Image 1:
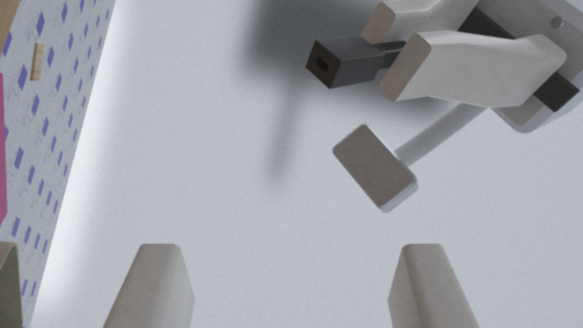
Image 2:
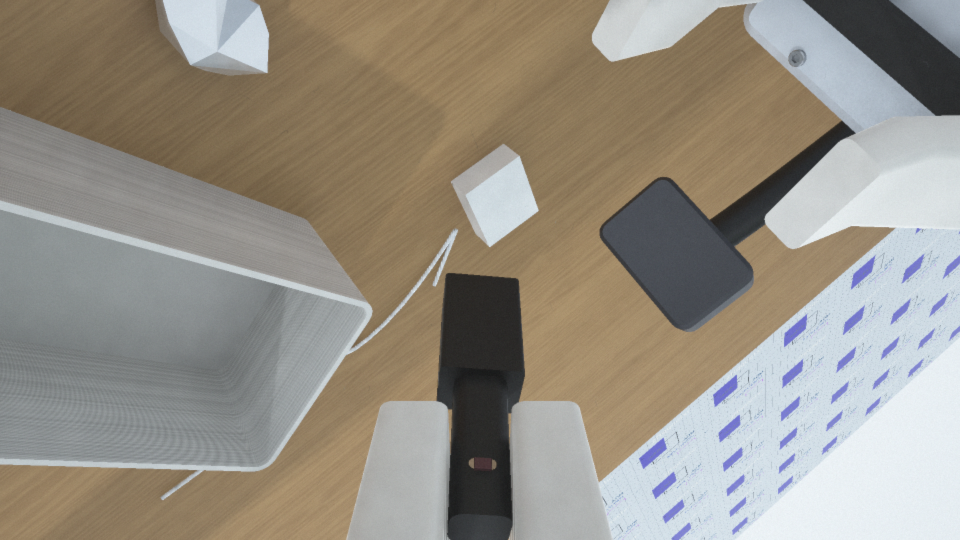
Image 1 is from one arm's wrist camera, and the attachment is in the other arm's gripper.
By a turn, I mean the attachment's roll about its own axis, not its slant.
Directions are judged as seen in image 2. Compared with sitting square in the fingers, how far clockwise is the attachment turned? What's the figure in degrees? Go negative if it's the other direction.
6
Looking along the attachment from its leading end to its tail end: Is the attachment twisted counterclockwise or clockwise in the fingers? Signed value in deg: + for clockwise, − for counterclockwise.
-6
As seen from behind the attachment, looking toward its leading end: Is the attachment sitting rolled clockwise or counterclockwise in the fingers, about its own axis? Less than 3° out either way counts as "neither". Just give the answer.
Clockwise
